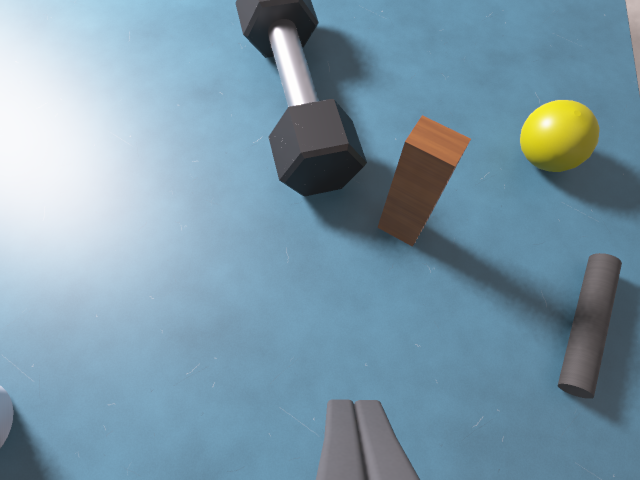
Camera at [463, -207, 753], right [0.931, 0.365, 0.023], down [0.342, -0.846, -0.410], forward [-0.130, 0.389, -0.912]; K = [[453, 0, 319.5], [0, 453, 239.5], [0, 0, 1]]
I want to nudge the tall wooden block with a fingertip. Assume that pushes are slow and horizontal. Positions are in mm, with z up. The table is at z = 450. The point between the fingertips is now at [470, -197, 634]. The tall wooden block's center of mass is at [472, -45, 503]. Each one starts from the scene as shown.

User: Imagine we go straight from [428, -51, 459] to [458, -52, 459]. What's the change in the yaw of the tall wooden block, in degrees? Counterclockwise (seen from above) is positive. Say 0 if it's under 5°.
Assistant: 18

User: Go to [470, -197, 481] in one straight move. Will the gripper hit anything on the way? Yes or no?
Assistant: No
